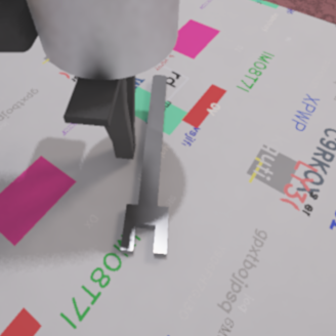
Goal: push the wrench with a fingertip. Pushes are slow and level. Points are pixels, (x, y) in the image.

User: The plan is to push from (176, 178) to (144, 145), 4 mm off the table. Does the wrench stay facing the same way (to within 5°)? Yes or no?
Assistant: Yes
